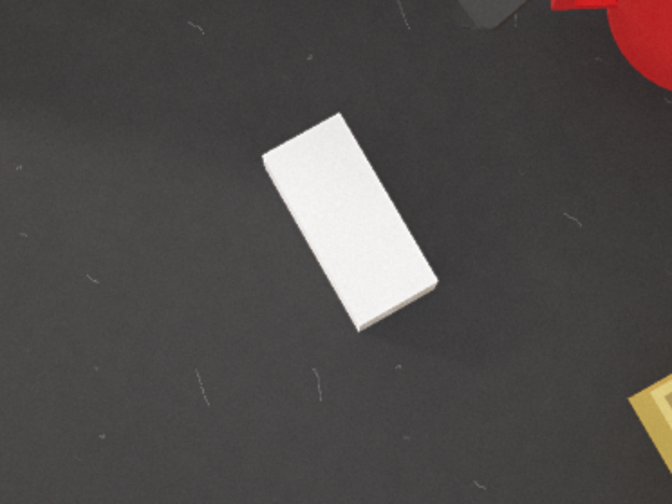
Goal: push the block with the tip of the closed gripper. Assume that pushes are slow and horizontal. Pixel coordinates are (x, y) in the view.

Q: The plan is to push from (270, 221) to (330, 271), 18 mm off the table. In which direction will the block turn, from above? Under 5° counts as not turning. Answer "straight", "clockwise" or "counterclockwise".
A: counterclockwise
